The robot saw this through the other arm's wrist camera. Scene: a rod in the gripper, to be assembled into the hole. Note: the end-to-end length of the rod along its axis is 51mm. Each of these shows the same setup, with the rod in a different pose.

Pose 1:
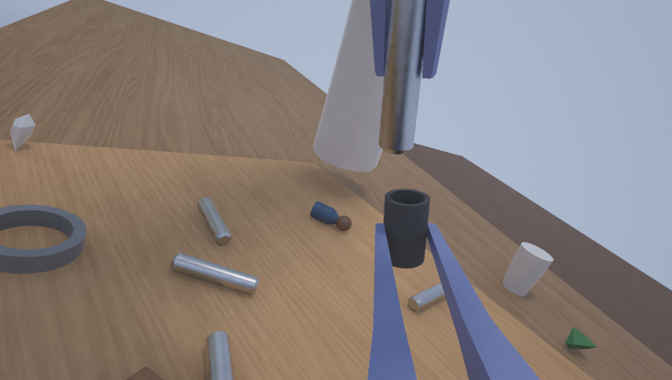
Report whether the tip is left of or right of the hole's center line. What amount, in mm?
left, 5 mm
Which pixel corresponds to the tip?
[395, 150]
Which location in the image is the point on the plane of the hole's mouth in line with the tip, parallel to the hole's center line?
[392, 197]
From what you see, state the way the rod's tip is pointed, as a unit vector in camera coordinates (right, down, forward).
[-0.04, 0.92, 0.39]
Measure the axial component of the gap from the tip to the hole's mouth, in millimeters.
17 mm

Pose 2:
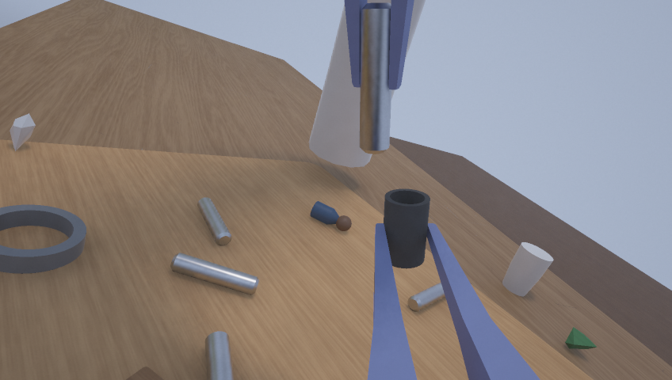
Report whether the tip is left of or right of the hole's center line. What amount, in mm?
left, 13 mm
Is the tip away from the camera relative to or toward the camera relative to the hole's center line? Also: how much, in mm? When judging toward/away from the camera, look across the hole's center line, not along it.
away, 18 mm
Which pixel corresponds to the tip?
[374, 151]
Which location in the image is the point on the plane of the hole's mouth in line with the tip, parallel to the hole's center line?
[373, 177]
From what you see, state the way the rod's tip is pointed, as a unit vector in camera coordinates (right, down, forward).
[0.01, 0.92, 0.38]
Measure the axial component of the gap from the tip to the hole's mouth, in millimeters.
11 mm

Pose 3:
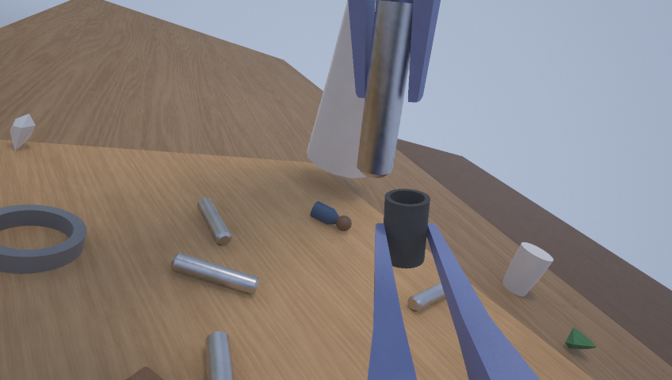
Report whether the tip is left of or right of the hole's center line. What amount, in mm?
left, 11 mm
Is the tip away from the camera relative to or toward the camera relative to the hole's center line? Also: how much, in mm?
toward, 9 mm
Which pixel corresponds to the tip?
[373, 173]
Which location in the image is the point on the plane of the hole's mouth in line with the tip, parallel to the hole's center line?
[372, 205]
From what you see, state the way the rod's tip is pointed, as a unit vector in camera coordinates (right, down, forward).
[-0.09, 0.90, 0.42]
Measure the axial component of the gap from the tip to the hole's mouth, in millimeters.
11 mm

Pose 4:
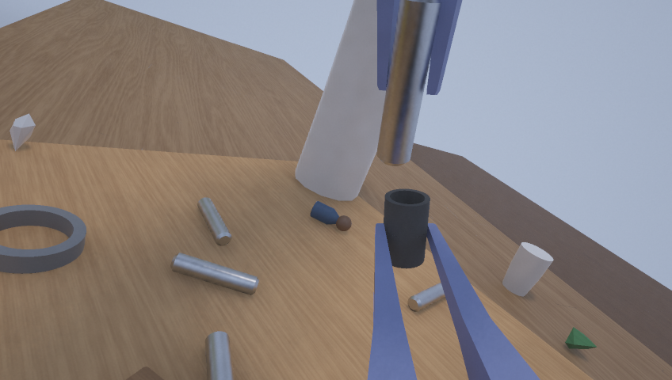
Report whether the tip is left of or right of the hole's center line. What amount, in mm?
left, 6 mm
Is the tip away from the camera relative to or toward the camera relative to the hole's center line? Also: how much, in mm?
away, 1 mm
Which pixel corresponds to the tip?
[392, 160]
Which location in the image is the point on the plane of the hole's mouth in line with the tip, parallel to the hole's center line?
[390, 195]
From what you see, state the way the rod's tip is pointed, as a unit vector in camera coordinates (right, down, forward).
[-0.08, 0.85, 0.52]
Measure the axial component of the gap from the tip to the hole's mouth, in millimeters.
13 mm

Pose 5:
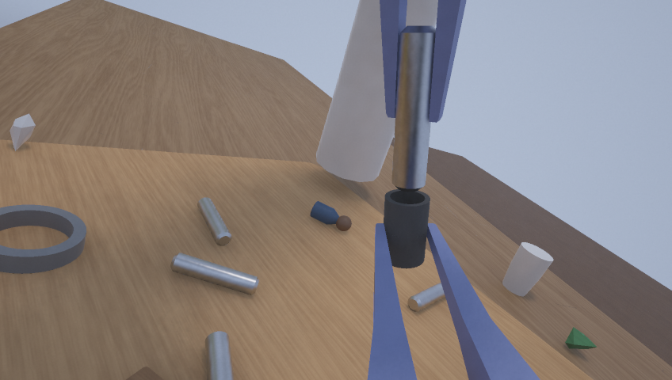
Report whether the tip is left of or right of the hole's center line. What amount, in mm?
0 mm
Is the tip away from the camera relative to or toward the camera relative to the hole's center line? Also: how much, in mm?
0 mm
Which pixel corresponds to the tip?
[408, 187]
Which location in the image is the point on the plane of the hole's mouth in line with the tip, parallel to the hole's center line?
[407, 197]
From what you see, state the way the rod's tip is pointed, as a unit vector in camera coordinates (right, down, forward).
[0.00, 0.93, 0.38]
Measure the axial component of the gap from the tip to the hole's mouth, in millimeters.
3 mm

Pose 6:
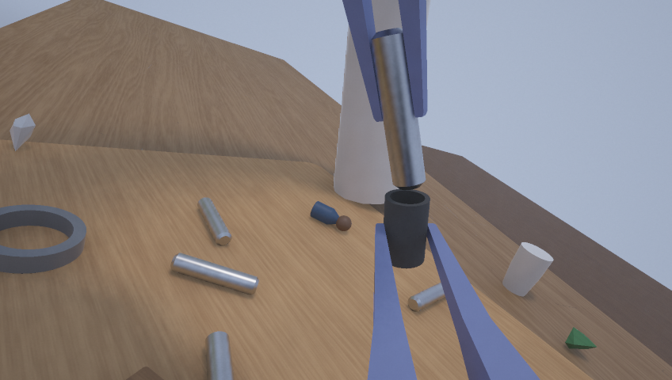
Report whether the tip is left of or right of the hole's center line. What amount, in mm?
right, 1 mm
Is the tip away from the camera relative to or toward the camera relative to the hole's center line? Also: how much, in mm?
away, 2 mm
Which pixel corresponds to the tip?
[409, 186]
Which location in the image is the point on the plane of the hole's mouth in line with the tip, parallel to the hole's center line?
[409, 195]
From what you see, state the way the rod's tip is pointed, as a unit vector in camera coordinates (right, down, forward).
[0.18, 0.94, 0.28]
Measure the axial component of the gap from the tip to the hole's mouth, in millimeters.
3 mm
